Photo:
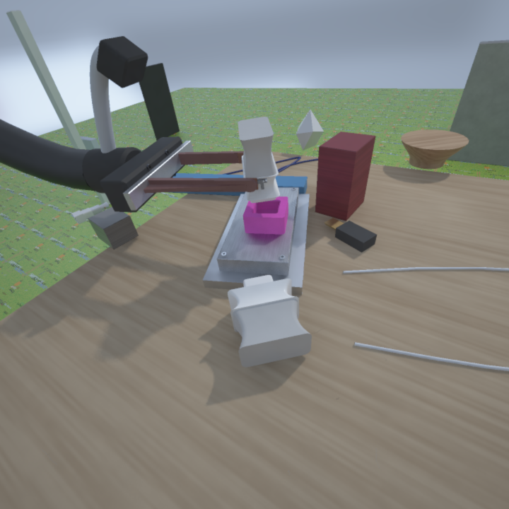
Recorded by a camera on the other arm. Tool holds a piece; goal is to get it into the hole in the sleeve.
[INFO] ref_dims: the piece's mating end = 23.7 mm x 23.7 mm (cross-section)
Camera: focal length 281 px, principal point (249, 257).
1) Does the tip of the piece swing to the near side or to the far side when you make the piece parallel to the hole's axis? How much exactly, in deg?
near side, 2°
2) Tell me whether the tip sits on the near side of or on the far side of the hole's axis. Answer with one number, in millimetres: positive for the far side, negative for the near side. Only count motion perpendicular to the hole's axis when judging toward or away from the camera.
-2.4
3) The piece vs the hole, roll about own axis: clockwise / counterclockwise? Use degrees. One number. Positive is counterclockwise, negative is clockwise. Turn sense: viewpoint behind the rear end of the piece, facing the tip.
15
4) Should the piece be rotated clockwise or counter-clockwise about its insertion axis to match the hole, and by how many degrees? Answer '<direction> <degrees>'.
clockwise 15
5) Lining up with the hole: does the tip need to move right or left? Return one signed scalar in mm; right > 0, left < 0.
2.9
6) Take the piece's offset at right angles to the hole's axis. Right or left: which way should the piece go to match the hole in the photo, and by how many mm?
Right, 2.9 mm
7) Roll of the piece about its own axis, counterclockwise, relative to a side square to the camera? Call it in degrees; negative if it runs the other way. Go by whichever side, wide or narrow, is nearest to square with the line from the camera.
2
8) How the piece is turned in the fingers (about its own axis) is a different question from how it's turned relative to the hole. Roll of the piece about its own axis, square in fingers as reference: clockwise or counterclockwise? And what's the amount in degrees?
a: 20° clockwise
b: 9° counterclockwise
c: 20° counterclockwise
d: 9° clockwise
c
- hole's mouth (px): (266, 206)
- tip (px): (262, 195)
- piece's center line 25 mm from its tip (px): (259, 170)
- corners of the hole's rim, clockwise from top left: (256, 200), (279, 200), (276, 213), (251, 212)
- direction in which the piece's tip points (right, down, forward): [0.13, 0.73, 0.67]
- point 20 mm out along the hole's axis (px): (264, 187)
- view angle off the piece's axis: 60°
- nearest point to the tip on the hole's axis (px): (265, 193)
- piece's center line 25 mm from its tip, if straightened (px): (260, 169)
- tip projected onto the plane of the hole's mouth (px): (263, 207)
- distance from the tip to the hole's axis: 3.8 mm
